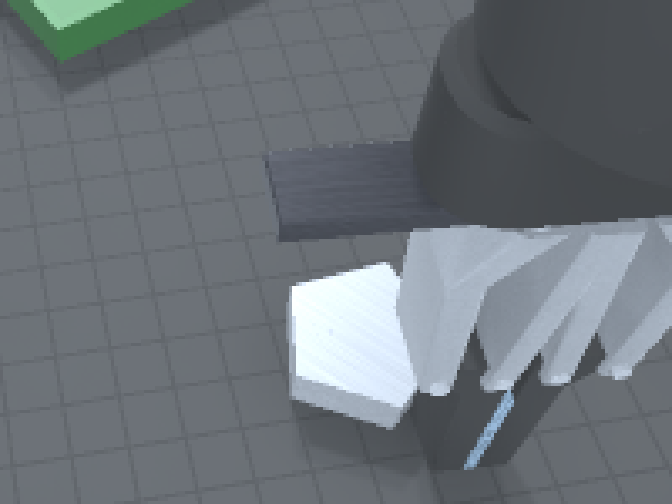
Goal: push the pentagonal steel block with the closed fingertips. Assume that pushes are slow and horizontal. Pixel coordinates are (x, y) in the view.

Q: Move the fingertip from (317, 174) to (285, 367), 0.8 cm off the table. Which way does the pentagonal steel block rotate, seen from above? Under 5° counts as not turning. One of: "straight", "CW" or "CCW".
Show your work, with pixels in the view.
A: In the view, it goes mostly down.
The center of mass is at (362, 343).
The push's line passes left of the center of mass.
Pushing down, left of the center of mass, turns it counterclockwise.
Answer: CCW
